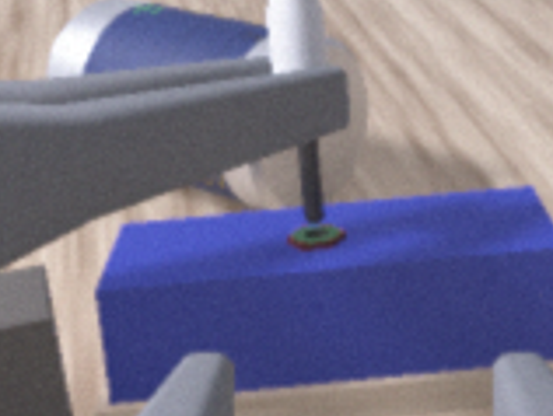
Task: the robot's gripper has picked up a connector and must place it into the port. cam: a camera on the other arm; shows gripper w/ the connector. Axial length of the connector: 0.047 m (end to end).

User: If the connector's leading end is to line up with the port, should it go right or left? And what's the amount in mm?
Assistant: 0.1 mm right

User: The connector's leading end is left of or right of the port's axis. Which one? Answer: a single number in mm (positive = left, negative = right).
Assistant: 0.1

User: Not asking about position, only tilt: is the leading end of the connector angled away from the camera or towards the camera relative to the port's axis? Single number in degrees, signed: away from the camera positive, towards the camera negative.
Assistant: 0

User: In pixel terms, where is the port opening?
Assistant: (316, 233)

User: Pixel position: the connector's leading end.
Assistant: (314, 221)

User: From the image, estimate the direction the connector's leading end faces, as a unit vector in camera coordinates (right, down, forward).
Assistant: [0.08, 0.97, 0.22]

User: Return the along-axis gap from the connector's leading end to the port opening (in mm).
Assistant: 2.5

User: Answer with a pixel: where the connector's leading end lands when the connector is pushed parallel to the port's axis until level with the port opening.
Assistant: (316, 233)

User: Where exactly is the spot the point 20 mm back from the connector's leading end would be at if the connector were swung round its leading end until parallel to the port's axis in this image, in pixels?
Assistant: (305, 119)
